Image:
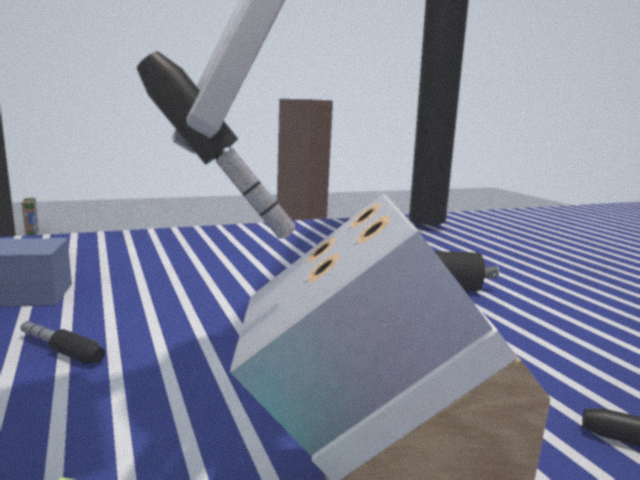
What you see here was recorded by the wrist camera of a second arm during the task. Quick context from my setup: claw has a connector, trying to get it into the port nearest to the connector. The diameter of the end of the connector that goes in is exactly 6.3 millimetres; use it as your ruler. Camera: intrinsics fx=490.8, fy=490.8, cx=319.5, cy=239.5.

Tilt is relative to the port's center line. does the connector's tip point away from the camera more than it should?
no

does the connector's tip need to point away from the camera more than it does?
yes

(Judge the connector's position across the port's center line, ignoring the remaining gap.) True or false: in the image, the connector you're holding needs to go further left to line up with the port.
False

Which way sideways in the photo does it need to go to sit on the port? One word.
right
